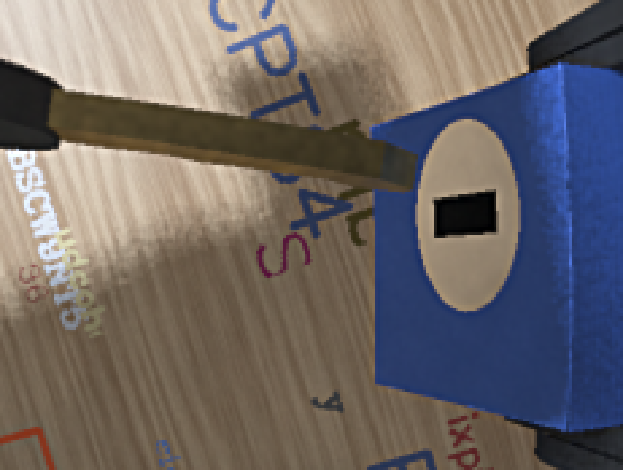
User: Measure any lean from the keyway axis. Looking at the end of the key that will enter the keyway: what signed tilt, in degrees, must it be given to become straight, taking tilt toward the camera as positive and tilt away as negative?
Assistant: -13°

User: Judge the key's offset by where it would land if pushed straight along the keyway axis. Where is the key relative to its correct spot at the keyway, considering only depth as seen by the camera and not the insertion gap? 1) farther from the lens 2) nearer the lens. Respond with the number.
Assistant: 2

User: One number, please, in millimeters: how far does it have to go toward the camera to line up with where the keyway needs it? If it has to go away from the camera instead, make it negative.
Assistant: -4 mm

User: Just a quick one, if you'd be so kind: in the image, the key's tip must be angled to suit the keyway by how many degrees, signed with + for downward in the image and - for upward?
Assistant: -9°

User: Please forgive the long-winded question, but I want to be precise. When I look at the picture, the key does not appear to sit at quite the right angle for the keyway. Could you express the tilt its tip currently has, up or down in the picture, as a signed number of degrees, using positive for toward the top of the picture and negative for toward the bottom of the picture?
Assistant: -9°

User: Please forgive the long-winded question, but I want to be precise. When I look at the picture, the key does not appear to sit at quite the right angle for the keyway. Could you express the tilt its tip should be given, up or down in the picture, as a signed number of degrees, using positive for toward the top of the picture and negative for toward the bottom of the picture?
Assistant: +9°

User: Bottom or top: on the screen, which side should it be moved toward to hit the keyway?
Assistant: bottom

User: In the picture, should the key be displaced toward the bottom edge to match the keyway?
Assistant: Yes
